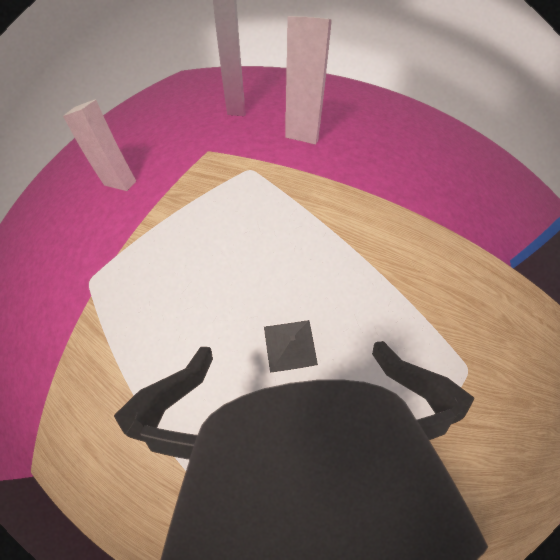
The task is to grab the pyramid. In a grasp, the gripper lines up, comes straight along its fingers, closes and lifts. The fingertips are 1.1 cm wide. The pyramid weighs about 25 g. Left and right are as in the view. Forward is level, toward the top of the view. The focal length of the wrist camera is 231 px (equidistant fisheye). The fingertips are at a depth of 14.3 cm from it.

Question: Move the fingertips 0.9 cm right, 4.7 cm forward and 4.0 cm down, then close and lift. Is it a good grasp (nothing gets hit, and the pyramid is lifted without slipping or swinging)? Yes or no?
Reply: No

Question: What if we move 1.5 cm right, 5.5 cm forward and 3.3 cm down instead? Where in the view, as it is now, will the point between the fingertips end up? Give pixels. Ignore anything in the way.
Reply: (308, 295)

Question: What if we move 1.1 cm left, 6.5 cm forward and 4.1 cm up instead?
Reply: (277, 232)

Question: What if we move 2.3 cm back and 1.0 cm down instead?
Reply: (293, 389)

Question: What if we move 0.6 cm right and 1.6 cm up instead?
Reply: (305, 350)

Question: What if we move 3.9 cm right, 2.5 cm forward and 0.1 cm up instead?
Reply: (350, 315)

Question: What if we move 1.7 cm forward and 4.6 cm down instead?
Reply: (290, 341)
